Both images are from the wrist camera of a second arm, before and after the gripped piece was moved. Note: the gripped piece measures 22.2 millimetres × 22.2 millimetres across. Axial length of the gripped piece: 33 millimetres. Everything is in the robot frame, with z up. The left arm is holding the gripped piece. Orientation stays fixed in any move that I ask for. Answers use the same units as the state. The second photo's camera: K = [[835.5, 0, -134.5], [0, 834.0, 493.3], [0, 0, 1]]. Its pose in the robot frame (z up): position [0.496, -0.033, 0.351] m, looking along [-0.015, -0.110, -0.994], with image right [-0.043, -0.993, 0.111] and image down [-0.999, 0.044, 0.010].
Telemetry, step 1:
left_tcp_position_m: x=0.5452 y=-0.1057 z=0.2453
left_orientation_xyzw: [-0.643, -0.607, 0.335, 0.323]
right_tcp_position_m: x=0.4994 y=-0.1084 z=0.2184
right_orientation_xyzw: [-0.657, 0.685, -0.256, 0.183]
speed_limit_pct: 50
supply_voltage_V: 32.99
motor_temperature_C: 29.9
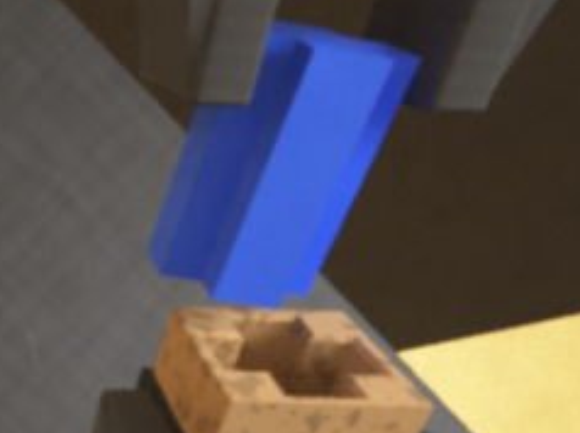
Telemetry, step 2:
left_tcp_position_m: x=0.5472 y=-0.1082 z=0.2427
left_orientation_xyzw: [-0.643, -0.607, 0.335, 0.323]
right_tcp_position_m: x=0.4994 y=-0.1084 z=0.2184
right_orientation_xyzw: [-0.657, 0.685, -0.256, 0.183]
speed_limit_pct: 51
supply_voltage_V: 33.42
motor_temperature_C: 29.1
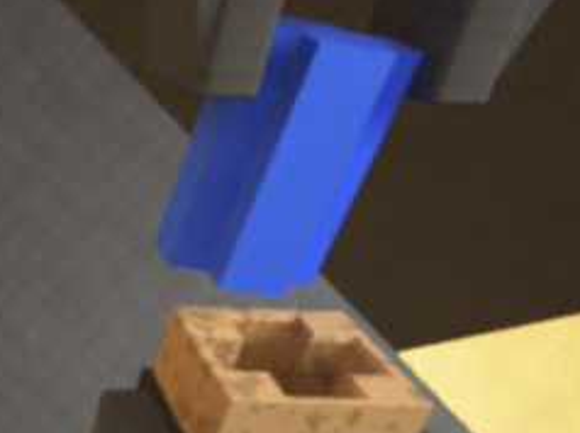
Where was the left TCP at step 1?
x=0.5452 y=-0.1057 z=0.2453

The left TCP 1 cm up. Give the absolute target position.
x=0.5472 y=-0.1082 z=0.2527
